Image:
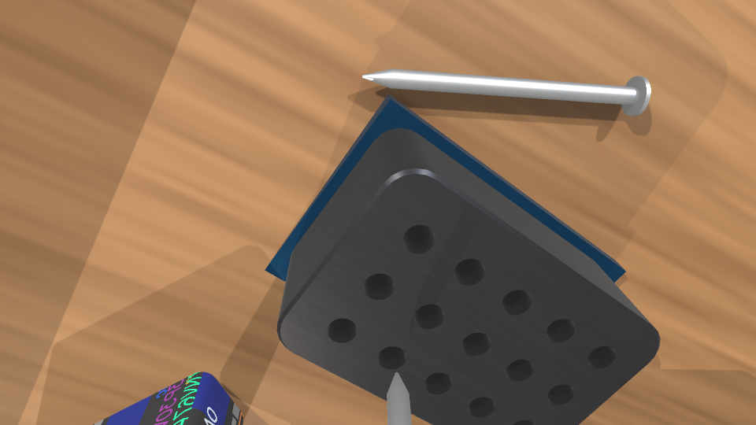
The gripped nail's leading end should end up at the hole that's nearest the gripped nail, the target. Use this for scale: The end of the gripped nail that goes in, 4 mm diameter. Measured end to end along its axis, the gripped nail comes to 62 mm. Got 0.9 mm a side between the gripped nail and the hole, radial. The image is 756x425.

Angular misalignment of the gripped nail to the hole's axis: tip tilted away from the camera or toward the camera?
Away

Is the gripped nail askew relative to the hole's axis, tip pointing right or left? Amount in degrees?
Right, 3 degrees

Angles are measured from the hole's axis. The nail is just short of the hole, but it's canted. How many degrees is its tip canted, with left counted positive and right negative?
-3°

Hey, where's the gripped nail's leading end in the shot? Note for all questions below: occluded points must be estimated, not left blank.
[396, 373]

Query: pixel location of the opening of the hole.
[391, 358]

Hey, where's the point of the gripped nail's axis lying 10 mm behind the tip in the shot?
[399, 412]

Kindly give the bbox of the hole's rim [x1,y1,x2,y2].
[377, 346, 406, 369]

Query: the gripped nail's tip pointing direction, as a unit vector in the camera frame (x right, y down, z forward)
[0.00, -0.36, 0.93]

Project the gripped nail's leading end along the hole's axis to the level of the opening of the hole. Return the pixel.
[394, 356]

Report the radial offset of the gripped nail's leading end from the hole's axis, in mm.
0.6 mm

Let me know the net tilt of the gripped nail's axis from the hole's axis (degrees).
4 degrees
